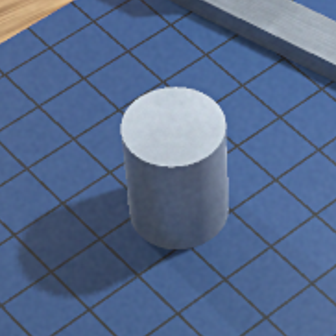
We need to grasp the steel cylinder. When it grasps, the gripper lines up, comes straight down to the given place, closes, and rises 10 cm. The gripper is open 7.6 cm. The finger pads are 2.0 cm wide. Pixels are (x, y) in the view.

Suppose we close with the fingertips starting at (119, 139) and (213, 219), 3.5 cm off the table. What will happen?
It's held firmly, and lifts cleanly.
